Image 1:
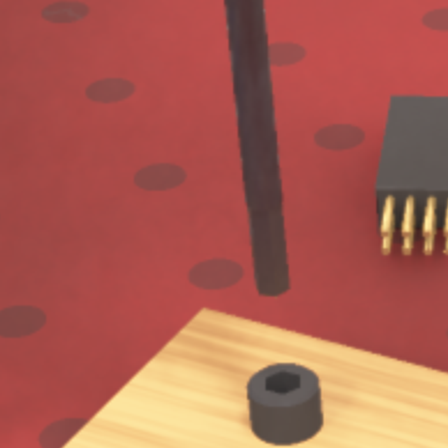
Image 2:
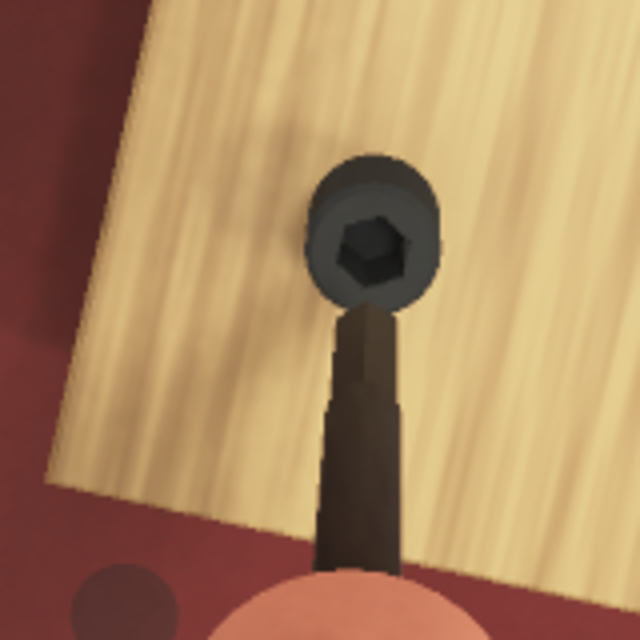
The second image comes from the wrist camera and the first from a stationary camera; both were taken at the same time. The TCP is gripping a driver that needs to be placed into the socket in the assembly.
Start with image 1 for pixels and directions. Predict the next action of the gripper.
Turn the driver 13 degrees clockwise, as seen from its tail end. Then guide it straight in.
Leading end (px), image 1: (272, 288)
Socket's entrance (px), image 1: (282, 381)
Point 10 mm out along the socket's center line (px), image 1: (274, 298)
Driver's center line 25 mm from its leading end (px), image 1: (250, 59)
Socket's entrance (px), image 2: (372, 252)
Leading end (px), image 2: (367, 334)
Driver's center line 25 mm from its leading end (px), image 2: (356, 576)
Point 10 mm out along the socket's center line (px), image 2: (369, 324)
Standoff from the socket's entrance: 11.0 mm
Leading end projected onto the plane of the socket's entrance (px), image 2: (370, 254)
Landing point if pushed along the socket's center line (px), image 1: (282, 380)
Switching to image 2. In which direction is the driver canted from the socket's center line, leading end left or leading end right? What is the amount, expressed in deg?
0 degrees
